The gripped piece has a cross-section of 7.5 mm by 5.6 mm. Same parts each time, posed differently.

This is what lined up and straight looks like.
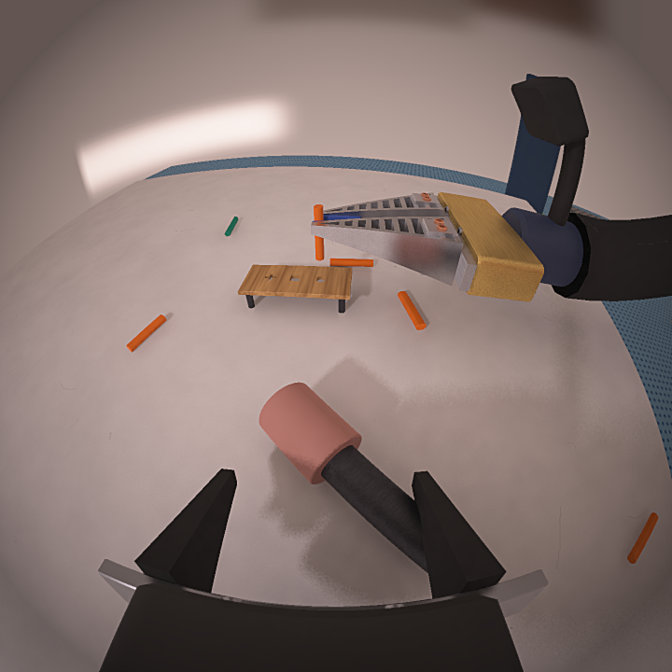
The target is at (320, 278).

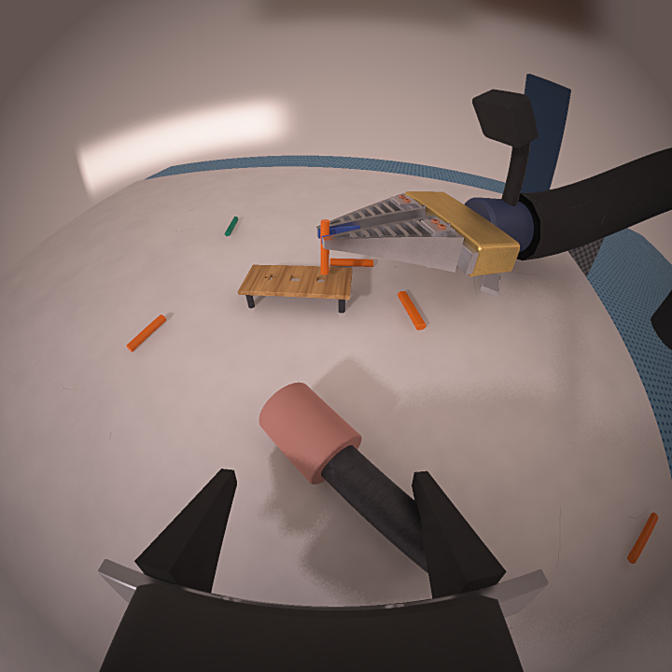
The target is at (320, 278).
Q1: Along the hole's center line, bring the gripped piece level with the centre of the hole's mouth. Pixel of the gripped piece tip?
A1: (324, 279)

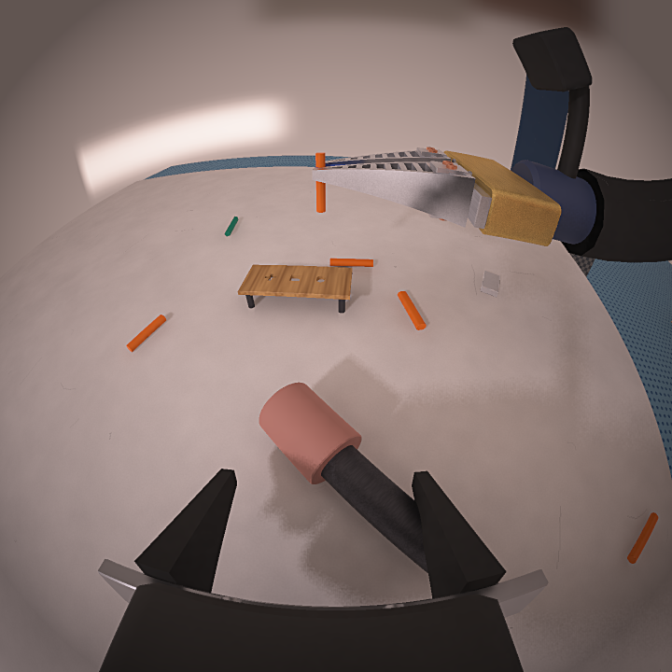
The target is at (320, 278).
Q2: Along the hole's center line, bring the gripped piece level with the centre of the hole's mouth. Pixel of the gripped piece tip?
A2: (323, 276)

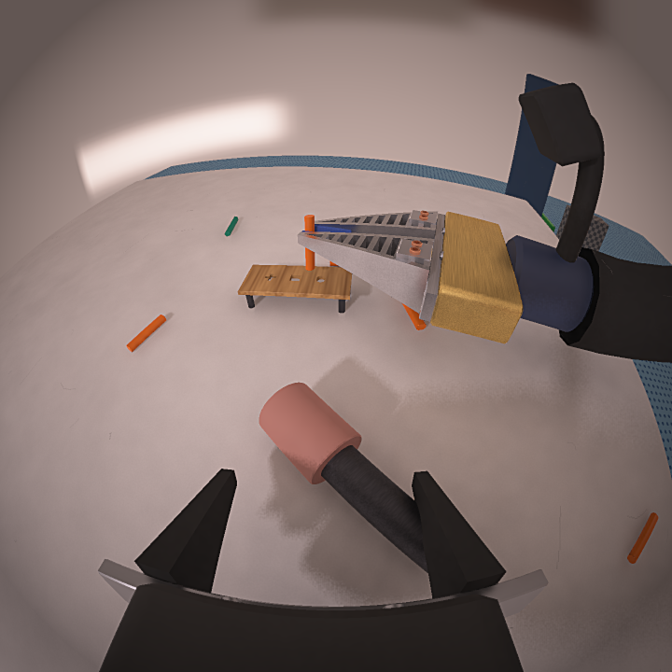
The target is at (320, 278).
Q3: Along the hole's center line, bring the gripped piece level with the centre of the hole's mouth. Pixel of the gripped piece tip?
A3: (311, 279)

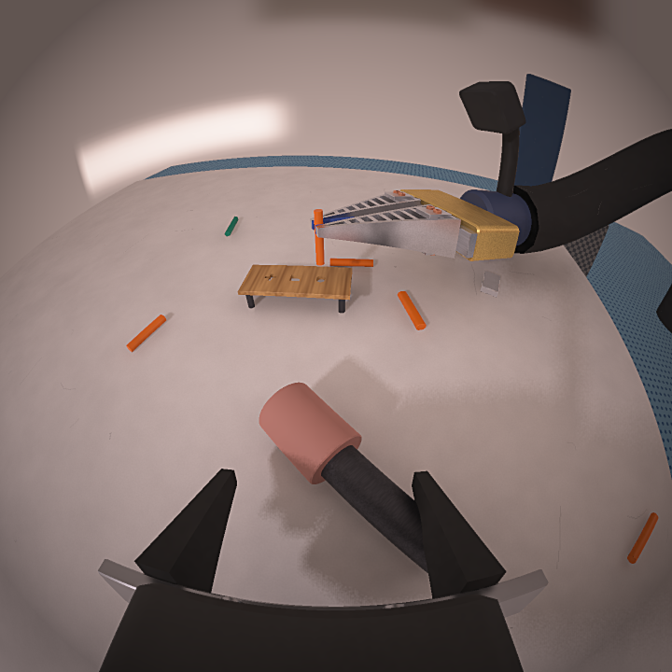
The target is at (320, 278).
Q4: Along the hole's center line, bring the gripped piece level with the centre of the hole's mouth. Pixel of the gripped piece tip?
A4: (320, 279)

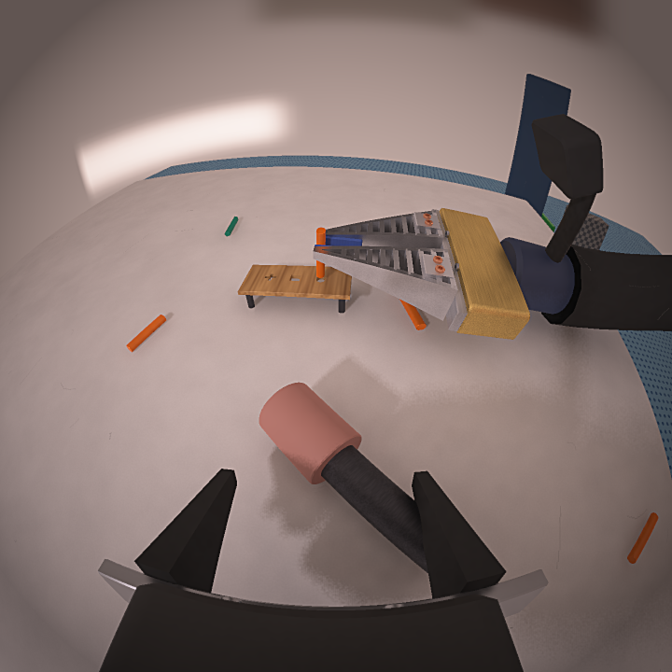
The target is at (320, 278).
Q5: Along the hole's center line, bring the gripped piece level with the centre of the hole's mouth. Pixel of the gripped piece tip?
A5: (320, 279)

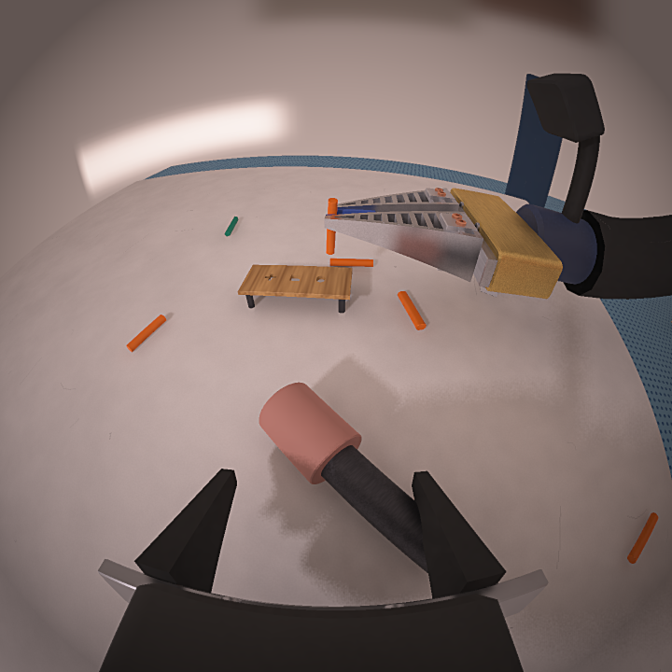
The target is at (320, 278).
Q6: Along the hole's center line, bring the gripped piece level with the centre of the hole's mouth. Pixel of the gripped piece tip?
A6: (330, 280)

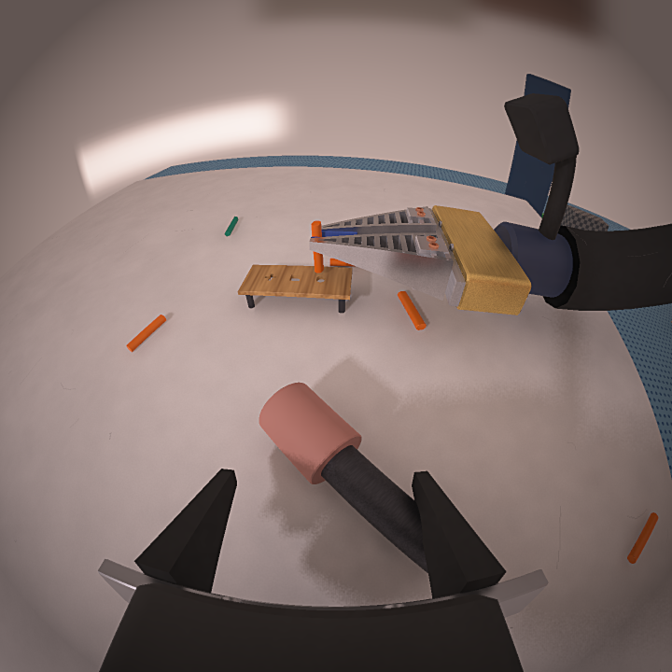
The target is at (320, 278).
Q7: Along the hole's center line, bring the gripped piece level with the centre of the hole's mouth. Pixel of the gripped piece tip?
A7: (319, 275)
